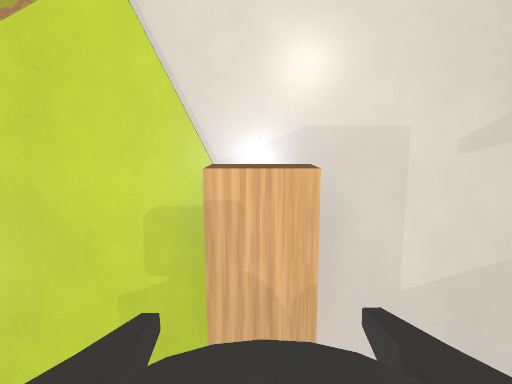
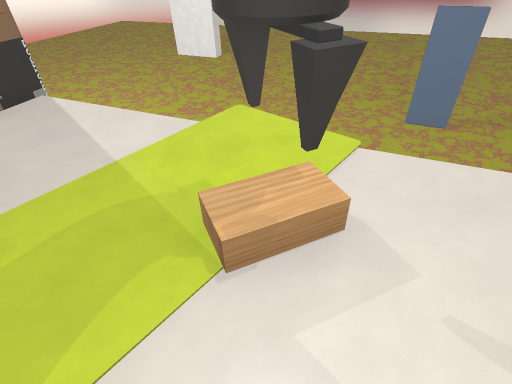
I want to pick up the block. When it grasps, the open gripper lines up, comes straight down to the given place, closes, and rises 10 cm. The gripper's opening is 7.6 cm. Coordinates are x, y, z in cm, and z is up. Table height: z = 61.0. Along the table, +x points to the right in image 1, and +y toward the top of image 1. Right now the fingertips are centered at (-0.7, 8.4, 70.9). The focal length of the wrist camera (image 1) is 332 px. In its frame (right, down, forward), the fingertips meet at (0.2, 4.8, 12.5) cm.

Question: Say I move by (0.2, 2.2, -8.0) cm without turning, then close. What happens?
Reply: It's held firmly, and lifts cleanly.
